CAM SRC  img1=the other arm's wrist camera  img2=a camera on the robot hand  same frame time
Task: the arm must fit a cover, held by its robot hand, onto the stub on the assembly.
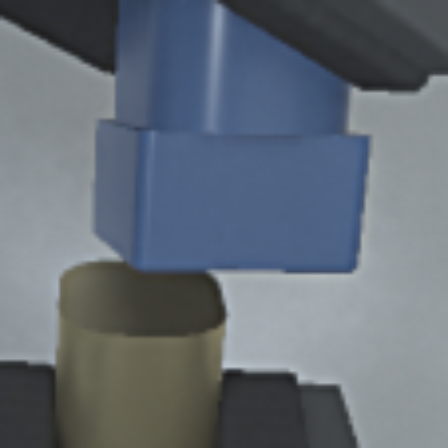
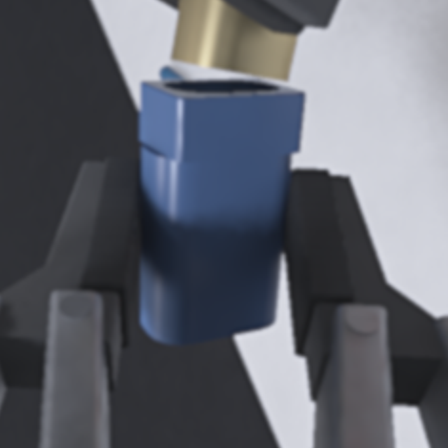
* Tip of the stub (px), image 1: [141, 295]
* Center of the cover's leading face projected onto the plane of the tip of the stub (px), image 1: [211, 284]
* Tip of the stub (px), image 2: [230, 70]
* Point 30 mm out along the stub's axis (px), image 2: [194, 253]
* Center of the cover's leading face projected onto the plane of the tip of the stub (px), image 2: [225, 68]
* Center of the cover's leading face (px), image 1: [214, 252]

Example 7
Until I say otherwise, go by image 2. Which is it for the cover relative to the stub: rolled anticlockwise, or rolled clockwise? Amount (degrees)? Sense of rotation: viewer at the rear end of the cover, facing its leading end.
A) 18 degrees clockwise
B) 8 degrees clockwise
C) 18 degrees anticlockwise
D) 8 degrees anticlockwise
D

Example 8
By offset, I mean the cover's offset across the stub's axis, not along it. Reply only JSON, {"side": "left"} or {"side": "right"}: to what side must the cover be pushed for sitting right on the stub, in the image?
{"side": "right"}

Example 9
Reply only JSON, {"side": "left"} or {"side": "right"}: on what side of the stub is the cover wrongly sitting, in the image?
{"side": "left"}

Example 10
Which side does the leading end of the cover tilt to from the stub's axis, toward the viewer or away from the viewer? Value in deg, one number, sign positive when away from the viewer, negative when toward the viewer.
-6

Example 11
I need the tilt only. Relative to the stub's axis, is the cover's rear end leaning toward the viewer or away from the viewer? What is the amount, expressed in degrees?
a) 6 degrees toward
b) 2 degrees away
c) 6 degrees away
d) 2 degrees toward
c

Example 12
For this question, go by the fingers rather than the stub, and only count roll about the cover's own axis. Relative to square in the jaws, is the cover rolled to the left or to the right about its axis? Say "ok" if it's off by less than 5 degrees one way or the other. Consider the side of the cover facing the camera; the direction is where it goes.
Right
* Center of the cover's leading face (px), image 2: [221, 86]

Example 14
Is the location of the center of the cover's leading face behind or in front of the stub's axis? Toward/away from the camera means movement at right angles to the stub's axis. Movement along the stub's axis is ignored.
Behind
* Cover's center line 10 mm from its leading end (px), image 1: [222, 126]
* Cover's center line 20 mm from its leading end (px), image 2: [215, 201]

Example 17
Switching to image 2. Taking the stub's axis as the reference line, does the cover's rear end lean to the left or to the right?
Right

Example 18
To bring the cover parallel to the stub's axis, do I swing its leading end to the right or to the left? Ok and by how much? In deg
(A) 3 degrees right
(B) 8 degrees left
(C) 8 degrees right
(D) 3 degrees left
C

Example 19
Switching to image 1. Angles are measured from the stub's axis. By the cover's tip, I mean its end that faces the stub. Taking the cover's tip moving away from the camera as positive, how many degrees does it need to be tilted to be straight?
10°

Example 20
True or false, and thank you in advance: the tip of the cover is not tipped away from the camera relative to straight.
True
